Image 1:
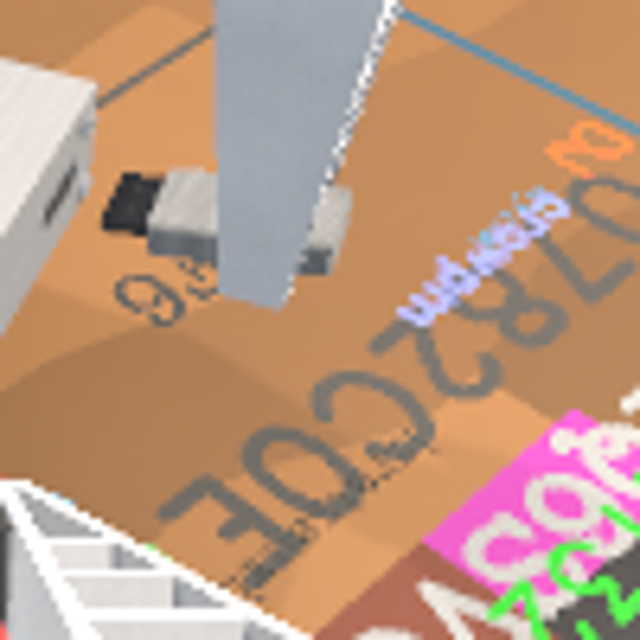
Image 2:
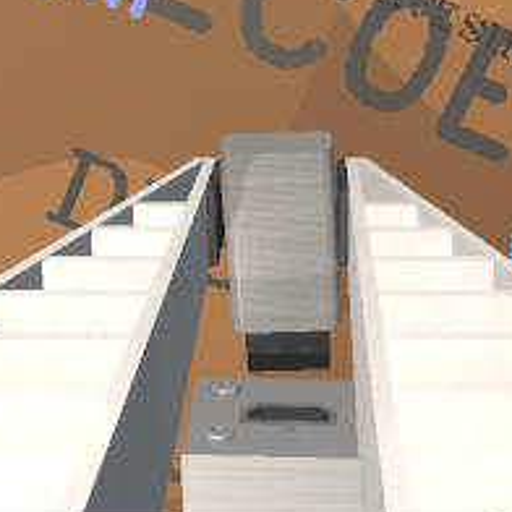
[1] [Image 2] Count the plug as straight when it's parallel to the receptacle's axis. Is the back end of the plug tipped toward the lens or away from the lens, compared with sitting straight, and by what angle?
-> Toward the lens, 7°

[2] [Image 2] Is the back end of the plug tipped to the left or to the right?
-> left
